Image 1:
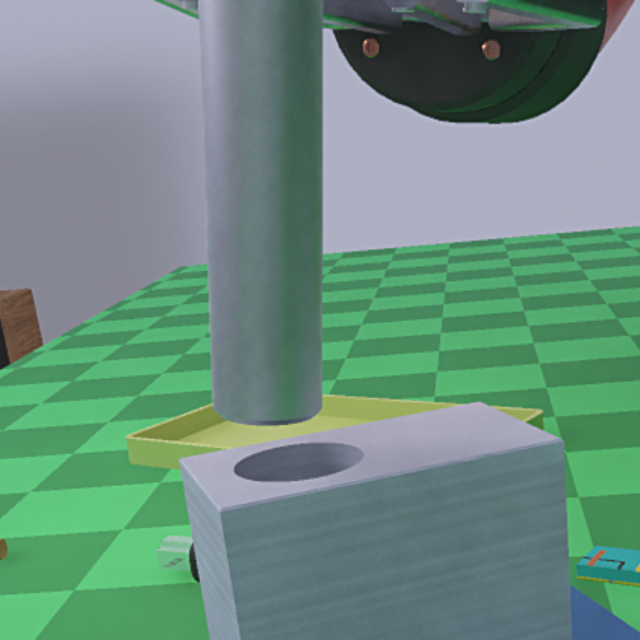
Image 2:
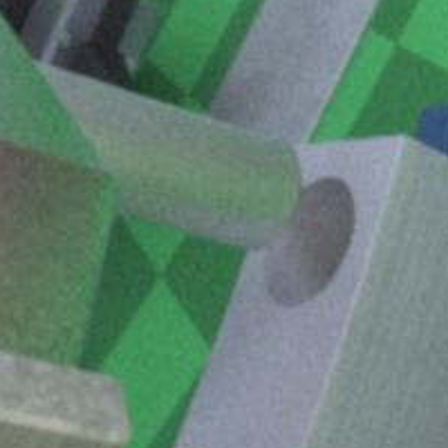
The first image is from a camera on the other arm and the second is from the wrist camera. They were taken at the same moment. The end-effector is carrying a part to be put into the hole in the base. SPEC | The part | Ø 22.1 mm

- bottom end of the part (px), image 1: (267, 413)
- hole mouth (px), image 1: (298, 461)
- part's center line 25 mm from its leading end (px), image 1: (265, 288)
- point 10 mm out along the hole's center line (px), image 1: (292, 414)
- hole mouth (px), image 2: (308, 241)
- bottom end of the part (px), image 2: (273, 197)
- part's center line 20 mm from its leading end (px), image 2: (186, 172)
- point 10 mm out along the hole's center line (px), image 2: (270, 224)
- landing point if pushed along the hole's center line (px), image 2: (315, 216)
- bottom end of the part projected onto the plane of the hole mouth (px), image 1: (275, 466)
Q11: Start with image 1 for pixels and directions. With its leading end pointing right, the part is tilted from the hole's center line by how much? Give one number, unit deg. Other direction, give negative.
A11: -7
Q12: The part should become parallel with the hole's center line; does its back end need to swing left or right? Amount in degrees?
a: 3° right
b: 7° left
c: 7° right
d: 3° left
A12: b
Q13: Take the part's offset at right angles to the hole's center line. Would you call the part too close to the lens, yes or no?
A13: Yes
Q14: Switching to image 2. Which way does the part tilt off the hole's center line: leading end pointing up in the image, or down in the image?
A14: up
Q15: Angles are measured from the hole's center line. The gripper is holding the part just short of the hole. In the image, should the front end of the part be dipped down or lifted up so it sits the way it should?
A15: down
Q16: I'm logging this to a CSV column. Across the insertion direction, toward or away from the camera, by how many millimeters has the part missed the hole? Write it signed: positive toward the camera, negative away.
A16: -1.3
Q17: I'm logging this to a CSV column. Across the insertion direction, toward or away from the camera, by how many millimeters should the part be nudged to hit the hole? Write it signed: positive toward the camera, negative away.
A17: 1.3
